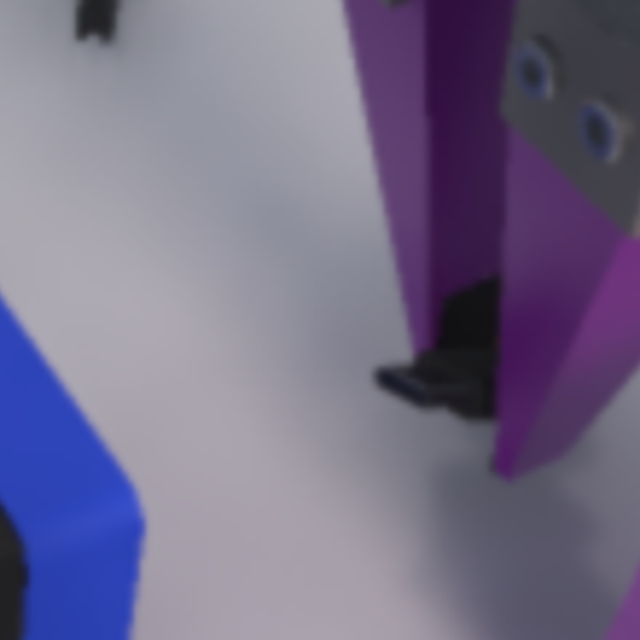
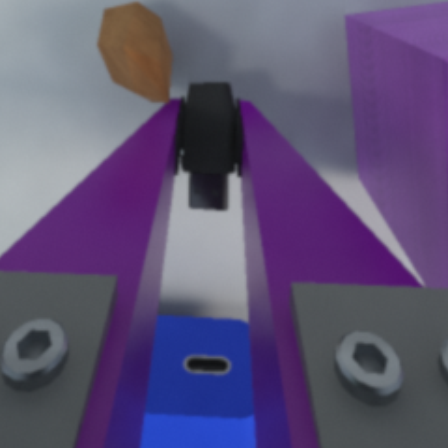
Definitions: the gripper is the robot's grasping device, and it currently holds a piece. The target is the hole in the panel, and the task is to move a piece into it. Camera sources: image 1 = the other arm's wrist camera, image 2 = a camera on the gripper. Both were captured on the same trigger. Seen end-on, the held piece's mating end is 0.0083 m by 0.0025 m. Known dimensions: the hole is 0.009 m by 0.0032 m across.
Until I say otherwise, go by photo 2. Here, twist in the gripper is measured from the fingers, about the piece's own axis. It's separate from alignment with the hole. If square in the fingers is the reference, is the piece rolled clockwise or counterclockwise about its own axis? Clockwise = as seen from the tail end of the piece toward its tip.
Clockwise

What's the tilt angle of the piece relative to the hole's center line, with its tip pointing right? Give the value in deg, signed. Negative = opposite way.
1

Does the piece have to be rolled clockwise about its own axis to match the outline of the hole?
No

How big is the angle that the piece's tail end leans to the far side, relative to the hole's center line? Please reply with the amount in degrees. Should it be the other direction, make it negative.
21

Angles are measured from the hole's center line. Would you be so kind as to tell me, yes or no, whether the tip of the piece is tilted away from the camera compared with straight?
No

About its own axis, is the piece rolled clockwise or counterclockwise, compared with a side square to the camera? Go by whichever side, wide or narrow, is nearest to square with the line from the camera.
Clockwise
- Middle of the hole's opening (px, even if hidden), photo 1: (86, 510)
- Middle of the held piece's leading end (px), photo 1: (400, 387)
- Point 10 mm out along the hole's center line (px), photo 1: (176, 478)
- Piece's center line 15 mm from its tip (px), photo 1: (494, 384)
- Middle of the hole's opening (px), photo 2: (207, 364)
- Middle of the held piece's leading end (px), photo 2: (208, 209)
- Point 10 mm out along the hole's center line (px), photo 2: (208, 324)
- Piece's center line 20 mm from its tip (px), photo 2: (209, 107)
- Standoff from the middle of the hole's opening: 37.1 mm
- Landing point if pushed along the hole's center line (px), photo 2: (203, 369)
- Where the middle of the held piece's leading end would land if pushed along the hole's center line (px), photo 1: (83, 496)

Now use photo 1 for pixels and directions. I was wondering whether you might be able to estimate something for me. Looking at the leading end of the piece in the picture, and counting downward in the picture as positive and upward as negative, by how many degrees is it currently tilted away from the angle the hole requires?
-12°

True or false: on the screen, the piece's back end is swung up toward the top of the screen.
False
